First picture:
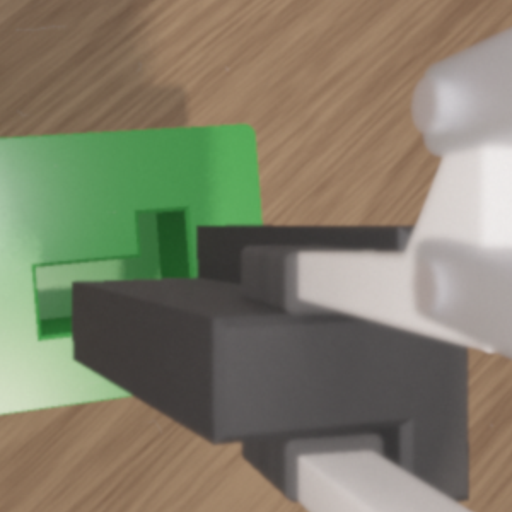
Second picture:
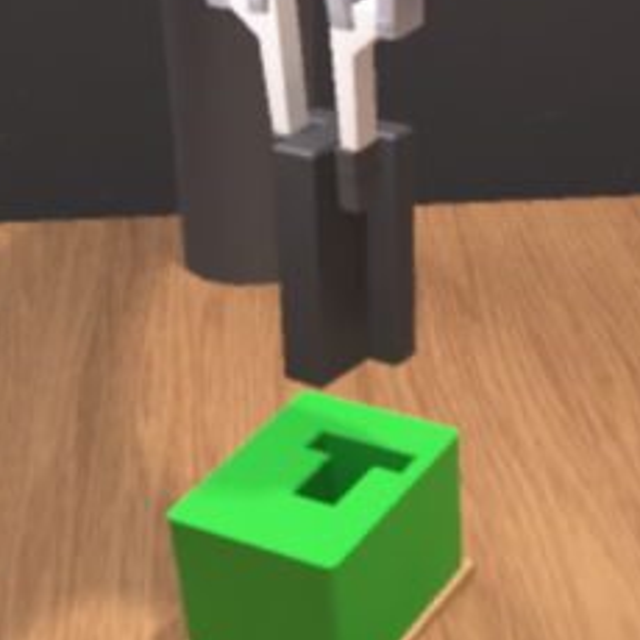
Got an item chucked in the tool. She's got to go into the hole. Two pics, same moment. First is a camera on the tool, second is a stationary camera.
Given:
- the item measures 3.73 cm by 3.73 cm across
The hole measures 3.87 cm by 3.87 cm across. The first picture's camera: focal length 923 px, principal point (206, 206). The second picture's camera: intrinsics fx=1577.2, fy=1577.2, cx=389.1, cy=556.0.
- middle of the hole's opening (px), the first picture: (117, 293)
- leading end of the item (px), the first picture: (159, 315)
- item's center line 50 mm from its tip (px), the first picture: (261, 345)
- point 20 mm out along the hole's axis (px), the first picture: (133, 301)
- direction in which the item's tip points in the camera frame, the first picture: [-0.36, 0.02, 0.93]
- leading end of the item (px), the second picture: (337, 364)
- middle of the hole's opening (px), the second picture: (341, 469)
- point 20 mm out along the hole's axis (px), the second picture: (337, 420)
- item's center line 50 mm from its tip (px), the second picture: (332, 219)
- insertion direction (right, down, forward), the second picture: [0.05, 0.79, 0.61]
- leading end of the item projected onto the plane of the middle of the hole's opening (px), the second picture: (345, 468)
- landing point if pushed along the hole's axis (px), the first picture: (121, 297)
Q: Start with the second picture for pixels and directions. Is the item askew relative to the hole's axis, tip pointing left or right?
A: left
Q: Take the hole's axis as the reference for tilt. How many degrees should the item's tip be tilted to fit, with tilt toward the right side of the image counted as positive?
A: 3°
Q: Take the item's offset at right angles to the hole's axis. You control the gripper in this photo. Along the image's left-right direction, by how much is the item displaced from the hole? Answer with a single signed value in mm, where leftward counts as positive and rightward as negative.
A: -1.4 mm
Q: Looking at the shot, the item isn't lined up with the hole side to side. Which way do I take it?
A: Left
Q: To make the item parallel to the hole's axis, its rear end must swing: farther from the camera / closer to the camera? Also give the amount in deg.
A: closer, 4°
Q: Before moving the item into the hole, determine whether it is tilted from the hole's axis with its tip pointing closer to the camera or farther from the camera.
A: closer
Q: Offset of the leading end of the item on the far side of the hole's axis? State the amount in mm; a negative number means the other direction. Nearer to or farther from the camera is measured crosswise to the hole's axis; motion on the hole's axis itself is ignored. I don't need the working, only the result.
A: 0.3
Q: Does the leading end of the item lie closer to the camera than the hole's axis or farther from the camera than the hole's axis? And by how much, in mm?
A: farther, 0.3 mm
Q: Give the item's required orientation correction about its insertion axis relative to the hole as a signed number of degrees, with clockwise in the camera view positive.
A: -5°
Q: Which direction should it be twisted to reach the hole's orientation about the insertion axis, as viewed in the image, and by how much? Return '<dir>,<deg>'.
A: counterclockwise,5
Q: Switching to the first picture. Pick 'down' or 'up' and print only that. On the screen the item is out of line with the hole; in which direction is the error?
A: down
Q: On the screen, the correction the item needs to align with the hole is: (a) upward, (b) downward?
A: (a) upward
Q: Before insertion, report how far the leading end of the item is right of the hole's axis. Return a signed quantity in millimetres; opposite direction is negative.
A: 1.1
